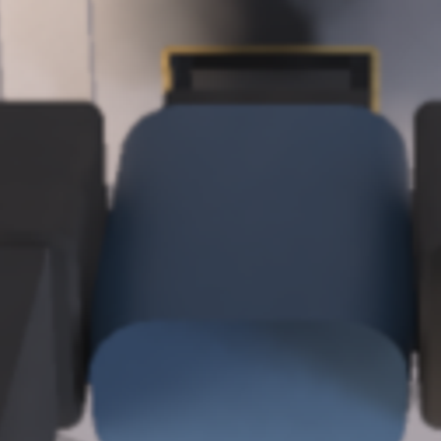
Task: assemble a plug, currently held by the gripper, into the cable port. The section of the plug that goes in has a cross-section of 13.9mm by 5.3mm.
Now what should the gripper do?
It's lined up and straight, so push it straight in.

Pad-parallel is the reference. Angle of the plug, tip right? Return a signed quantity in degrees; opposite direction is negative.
0.2

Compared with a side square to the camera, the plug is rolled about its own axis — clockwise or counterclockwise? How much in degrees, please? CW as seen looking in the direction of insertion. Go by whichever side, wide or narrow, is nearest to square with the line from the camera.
4.1° counterclockwise
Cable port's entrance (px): (270, 86)
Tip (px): (268, 120)
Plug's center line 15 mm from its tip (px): (259, 255)
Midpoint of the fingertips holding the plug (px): (260, 189)
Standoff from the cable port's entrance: 4.4 mm
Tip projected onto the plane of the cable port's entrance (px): (270, 86)
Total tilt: 0.2°
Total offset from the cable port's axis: 0.0 mm
